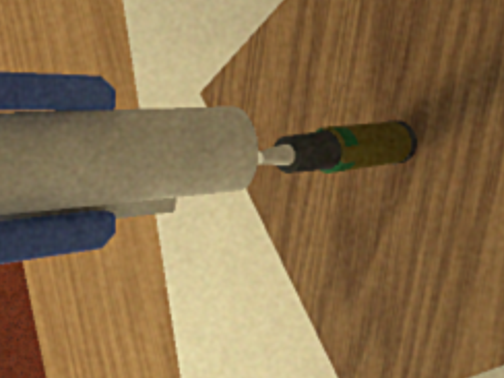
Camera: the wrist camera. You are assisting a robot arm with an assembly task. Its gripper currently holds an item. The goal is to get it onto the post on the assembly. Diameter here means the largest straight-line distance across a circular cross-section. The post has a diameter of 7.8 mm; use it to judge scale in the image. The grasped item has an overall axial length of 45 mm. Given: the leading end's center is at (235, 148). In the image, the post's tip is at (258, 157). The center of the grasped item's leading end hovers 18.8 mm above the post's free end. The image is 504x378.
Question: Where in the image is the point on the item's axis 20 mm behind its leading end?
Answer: (103, 156)
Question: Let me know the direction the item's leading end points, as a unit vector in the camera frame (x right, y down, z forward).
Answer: [0.88, -0.03, 0.47]
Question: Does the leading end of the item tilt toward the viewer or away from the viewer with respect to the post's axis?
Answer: Toward
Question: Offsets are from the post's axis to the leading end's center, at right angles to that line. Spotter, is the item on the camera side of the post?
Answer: Yes
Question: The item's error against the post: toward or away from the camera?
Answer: Toward
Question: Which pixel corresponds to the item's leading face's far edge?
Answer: (214, 151)
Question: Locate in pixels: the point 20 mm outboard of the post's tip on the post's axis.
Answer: (171, 167)
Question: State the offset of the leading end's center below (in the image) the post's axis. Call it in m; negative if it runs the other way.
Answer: -0.0018
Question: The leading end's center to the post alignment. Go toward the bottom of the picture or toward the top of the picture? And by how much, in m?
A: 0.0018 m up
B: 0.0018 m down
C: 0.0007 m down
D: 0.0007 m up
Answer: B
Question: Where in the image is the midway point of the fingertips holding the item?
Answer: (108, 160)
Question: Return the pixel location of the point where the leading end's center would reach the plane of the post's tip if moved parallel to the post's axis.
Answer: (318, 140)
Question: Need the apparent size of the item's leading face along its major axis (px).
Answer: 85
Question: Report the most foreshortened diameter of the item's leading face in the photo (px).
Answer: 45
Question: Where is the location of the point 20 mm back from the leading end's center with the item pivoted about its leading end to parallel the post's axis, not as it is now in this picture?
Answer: (119, 160)
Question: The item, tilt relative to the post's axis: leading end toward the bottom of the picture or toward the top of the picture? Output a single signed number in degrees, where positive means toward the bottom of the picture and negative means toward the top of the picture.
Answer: +2
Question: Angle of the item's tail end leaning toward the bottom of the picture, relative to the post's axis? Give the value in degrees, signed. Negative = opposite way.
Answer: -2
